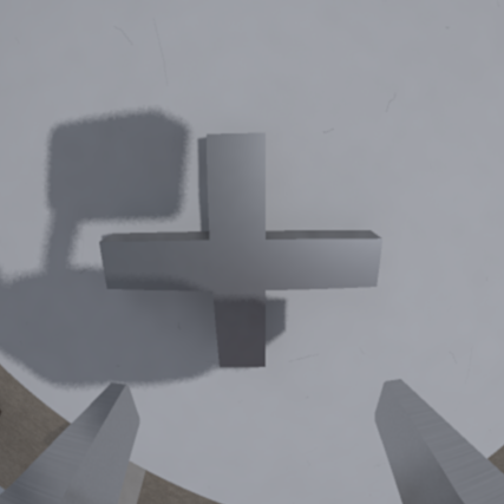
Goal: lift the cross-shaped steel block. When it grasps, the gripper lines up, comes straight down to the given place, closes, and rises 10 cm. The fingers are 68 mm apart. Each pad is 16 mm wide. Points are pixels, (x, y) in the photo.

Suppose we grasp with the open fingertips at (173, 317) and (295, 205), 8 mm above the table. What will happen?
It's held firmly, and lifts cleanly.
